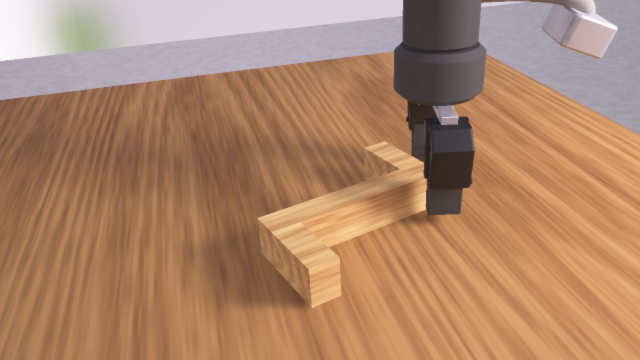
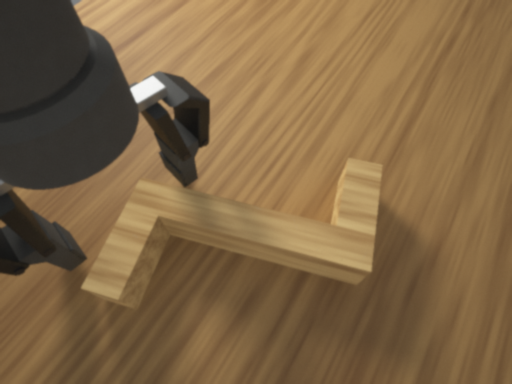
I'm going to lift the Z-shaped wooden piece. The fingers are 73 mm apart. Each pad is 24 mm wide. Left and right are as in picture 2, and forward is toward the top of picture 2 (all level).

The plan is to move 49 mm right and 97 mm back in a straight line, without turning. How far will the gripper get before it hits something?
About 13 mm
